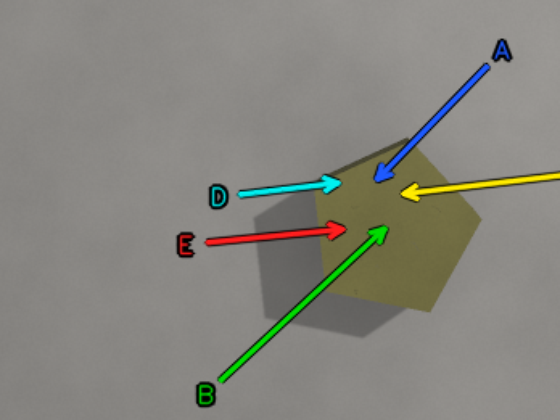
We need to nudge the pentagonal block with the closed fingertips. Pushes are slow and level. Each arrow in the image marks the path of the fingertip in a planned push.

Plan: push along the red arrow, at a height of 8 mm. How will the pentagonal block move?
It slides along with almost no turn.
